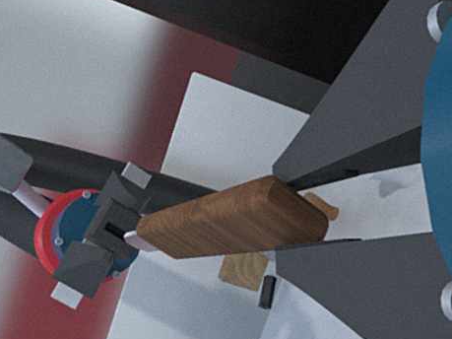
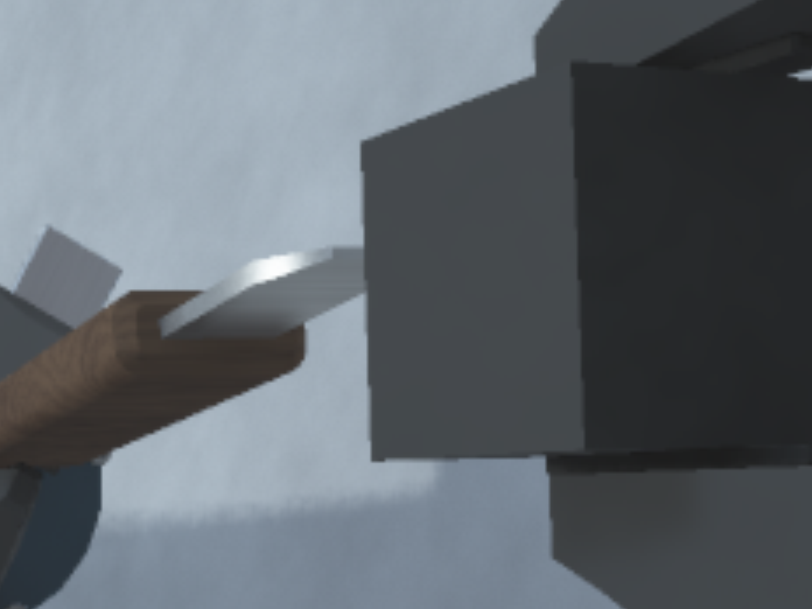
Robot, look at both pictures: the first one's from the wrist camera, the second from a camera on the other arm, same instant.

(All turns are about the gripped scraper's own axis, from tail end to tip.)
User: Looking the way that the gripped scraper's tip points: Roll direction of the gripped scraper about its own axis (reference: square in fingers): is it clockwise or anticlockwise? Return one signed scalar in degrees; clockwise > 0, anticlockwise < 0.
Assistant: +31
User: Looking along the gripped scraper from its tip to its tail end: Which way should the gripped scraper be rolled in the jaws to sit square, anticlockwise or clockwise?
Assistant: Clockwise
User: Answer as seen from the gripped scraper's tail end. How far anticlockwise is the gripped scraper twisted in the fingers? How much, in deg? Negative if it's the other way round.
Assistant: -31
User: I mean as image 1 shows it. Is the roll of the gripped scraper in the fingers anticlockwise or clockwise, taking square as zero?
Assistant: Clockwise
